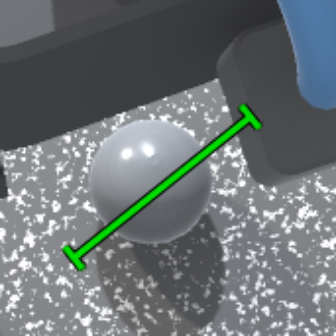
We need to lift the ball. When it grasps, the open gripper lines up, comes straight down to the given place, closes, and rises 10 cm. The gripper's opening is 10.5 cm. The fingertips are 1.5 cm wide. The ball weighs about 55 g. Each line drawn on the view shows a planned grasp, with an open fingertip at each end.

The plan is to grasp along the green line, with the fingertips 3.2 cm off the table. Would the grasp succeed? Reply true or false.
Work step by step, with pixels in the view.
Open fingertips: (73, 257) and (250, 116)
Way in: clear.
The fingers overlap it by 2.4 cm from their tips.
Width at the pads: 5.4 cm
Once gripped, the pads press on it about 10° from head-on.
Weight: about 55 g
Center of mass: (150, 182), 0.6 cm horizontally from the middle of where it's gripped
The pads can hold that.
Answer: true
